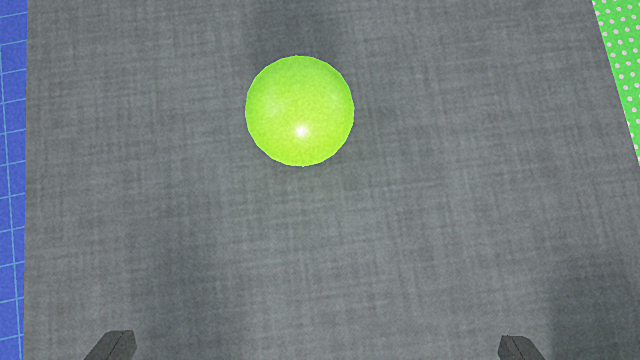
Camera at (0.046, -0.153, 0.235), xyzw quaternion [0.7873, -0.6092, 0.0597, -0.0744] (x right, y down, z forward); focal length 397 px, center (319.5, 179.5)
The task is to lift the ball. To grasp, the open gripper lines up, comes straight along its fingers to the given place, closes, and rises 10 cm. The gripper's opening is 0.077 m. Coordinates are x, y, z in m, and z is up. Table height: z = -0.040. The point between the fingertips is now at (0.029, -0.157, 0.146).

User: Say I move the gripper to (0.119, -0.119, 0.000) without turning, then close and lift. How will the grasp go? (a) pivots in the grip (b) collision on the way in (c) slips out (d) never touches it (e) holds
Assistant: e
